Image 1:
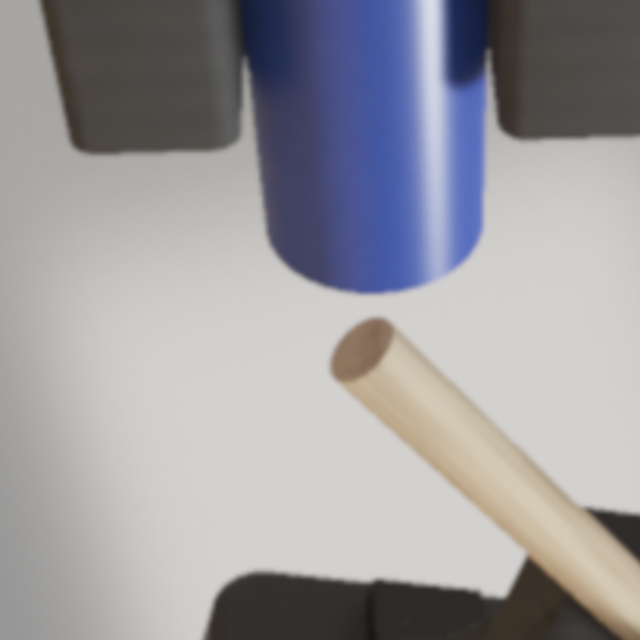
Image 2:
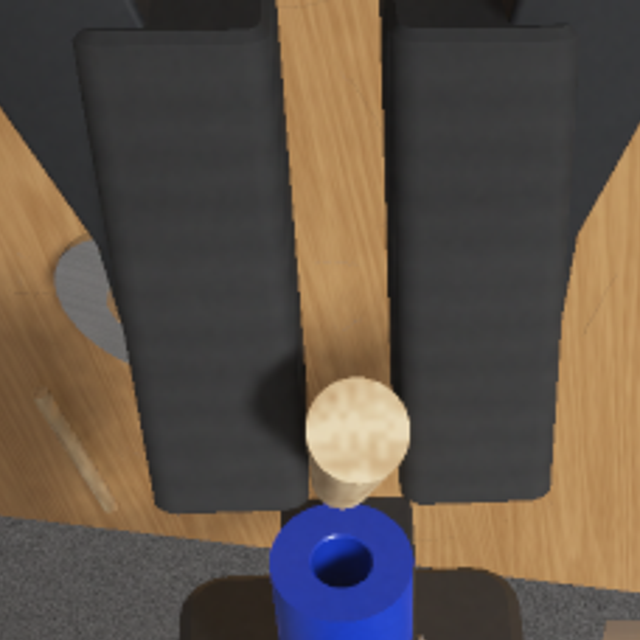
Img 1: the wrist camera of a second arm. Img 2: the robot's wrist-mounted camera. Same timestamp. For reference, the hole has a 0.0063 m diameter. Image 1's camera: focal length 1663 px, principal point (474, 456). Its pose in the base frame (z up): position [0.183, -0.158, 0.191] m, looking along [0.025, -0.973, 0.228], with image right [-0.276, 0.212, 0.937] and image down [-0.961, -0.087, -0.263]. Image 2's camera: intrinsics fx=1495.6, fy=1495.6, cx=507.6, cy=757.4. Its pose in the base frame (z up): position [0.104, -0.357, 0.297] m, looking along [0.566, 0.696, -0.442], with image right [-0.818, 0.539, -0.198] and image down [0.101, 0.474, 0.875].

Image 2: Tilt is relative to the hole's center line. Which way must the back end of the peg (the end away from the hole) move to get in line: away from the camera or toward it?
Away from the camera

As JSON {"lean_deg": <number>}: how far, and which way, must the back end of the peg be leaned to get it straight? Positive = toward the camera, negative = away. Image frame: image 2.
{"lean_deg": -35}

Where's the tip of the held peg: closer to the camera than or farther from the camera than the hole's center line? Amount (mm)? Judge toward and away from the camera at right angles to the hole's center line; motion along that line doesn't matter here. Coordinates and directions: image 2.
Farther, 1 mm

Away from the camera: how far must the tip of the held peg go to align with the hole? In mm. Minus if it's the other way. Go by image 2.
-1

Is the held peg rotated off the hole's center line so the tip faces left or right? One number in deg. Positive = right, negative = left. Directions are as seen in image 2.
-1

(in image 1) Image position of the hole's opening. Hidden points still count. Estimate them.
(374, 219)

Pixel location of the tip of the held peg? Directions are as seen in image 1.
(360, 349)

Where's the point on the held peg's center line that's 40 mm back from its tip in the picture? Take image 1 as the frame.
(633, 604)

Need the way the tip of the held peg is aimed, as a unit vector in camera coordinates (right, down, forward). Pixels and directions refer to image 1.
[-0.56, -0.53, -0.64]

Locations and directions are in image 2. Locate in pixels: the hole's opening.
(341, 561)

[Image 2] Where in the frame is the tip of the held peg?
(341, 477)

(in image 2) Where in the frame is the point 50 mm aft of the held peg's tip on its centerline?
(353, 443)

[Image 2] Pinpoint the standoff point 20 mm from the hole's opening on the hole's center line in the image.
(334, 438)

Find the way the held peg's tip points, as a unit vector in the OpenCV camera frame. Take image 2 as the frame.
[-0.12, -0.14, 0.98]

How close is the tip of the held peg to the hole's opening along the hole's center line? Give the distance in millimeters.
12 mm

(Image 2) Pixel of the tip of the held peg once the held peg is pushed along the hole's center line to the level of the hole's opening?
(345, 549)

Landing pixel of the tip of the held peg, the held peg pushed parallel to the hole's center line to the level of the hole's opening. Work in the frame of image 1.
(353, 224)
